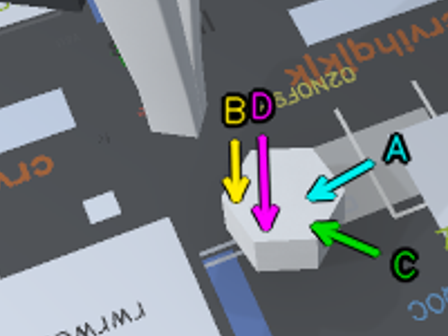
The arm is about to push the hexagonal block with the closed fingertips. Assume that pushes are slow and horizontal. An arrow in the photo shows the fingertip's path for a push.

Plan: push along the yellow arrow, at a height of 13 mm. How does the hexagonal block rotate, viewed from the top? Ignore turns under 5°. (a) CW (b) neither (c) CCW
c
